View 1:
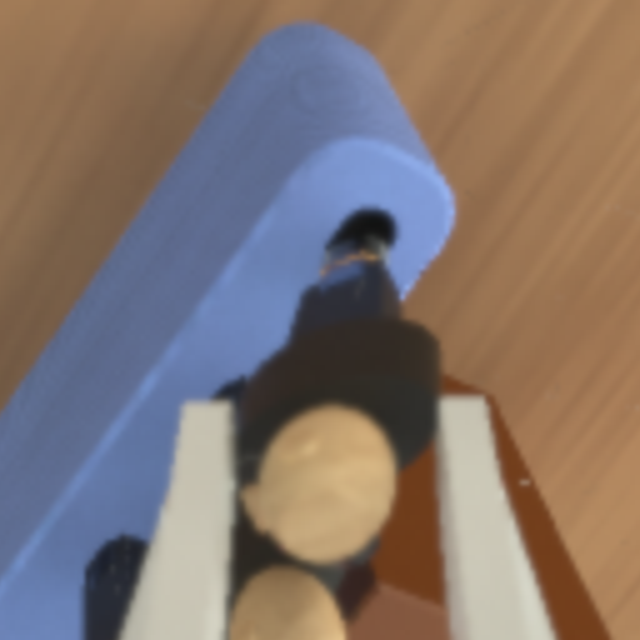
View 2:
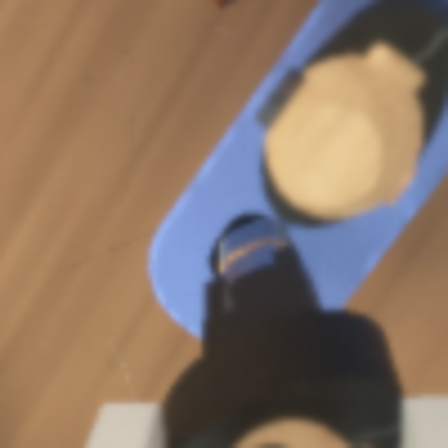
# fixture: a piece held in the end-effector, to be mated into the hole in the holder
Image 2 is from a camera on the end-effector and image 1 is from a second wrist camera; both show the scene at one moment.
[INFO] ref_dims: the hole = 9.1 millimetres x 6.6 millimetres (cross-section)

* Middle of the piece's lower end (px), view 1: (355, 259)
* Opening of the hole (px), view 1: (361, 242)
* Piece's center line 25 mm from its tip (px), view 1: (343, 359)
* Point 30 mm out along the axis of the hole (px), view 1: (423, 389)
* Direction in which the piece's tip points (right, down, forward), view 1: [0.03, -0.39, 0.92]
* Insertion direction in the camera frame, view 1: [-0.22, -0.49, 0.84]
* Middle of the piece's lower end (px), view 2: (254, 245)
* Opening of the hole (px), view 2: (248, 253)
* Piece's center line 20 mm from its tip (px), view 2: (266, 333)
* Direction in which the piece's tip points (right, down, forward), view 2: [-0.10, -0.33, 0.94]
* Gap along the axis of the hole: 1 mm
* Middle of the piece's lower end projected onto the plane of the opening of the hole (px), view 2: (256, 242)
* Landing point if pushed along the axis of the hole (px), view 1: (353, 253)
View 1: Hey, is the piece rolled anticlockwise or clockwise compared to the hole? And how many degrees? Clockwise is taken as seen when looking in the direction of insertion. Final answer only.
Clockwise, 30°
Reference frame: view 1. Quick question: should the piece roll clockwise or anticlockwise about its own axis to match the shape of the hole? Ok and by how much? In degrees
Anticlockwise, 30°
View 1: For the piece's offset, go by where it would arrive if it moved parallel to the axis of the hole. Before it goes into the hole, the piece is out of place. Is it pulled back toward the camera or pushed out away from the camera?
Pushed out
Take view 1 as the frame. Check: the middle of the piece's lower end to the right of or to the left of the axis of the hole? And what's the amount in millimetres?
Left, 1 mm
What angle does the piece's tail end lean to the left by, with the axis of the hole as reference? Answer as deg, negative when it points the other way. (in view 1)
11
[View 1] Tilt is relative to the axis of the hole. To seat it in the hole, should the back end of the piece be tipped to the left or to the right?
right
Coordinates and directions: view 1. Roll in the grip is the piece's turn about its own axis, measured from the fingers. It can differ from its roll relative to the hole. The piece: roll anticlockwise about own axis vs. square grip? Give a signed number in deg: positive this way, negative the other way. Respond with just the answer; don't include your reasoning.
25
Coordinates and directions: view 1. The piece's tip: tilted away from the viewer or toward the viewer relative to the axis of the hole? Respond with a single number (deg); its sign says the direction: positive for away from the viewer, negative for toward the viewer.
12
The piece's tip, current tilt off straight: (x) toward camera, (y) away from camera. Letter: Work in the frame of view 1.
y
